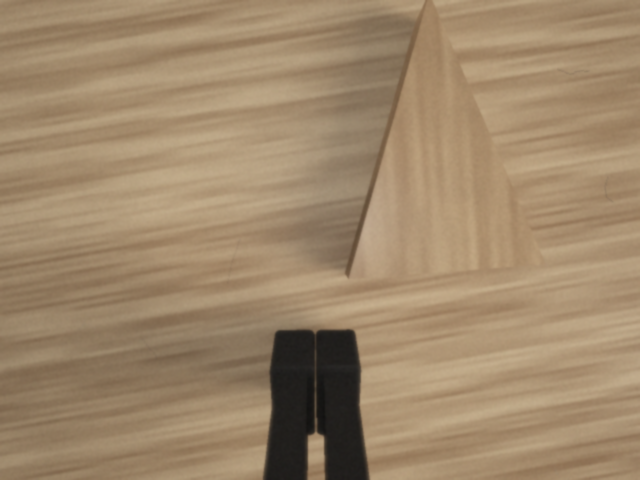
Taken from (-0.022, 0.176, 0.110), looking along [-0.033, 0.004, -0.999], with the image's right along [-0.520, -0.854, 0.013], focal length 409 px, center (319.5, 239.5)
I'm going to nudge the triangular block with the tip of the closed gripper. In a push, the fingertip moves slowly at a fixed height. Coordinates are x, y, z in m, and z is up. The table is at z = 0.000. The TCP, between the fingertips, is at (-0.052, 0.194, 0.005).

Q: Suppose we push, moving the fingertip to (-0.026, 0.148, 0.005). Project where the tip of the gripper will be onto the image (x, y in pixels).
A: (415, 184)

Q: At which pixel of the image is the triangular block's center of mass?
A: (433, 183)

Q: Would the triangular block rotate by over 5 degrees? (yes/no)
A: yes
